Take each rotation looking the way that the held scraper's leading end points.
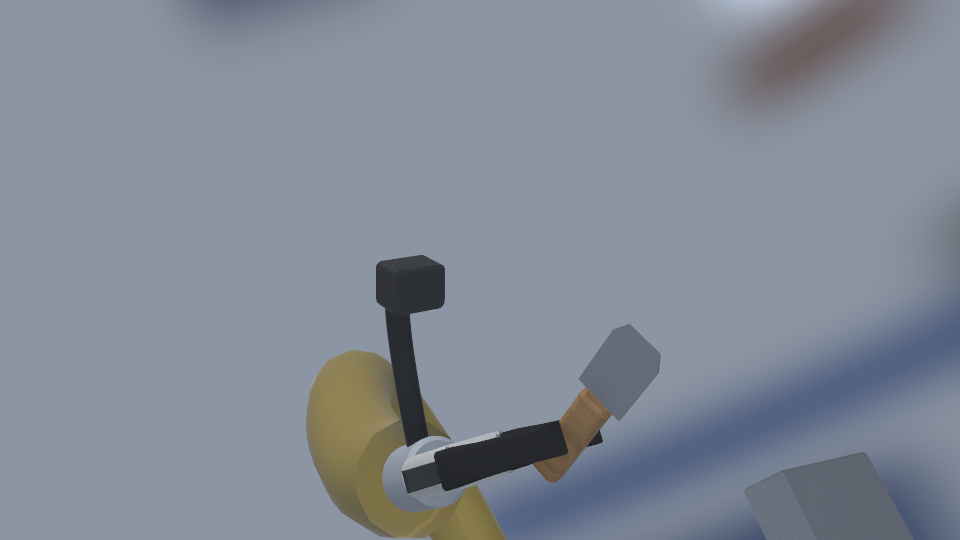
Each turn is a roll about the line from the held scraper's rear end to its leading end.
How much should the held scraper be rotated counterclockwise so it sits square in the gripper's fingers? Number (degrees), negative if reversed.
16
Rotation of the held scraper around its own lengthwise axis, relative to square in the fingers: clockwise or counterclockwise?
Clockwise
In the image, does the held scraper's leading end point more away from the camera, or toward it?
Toward
